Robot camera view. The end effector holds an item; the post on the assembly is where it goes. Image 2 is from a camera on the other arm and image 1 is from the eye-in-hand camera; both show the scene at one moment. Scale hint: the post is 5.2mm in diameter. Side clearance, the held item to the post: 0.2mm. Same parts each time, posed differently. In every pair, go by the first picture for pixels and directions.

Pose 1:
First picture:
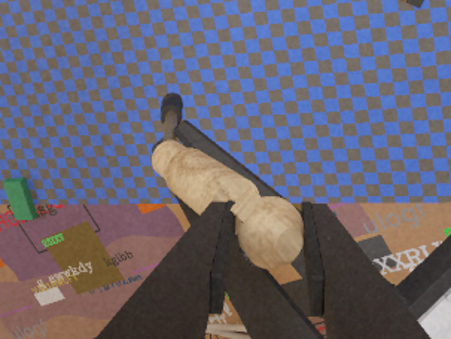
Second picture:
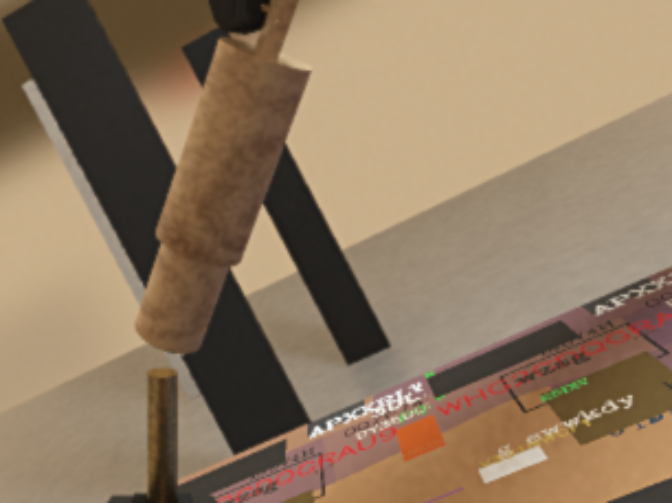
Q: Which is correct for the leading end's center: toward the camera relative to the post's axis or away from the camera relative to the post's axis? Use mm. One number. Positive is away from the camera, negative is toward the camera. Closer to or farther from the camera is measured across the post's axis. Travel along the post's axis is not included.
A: -1.2

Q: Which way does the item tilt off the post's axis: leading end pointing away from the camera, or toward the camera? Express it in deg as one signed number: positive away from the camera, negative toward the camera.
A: 3

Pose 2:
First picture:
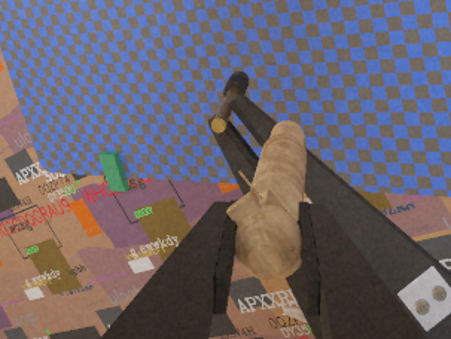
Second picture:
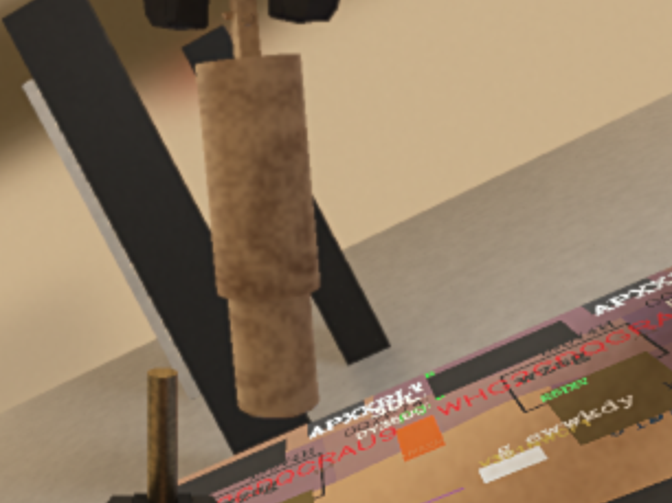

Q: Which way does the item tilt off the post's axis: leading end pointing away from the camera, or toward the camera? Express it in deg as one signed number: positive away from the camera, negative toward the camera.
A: -5
